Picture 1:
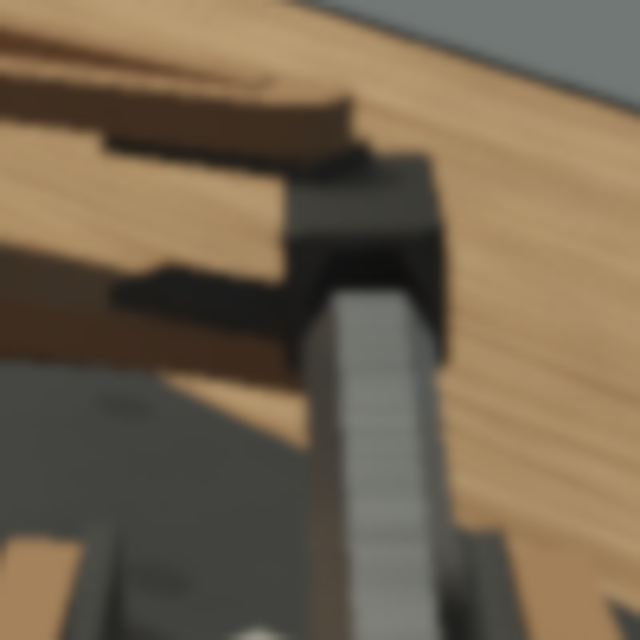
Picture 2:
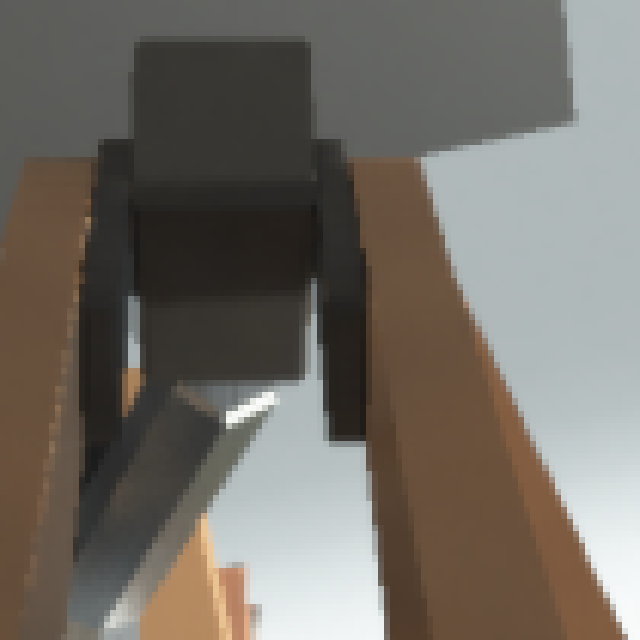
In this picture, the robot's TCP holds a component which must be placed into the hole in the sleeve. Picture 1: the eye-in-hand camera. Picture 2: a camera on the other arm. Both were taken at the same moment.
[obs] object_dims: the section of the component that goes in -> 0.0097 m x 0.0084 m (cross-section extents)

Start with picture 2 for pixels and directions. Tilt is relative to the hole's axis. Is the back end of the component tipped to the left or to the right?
left
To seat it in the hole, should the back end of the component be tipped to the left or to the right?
right
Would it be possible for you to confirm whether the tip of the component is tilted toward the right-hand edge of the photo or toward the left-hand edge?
It is tilted toward the right-hand edge.
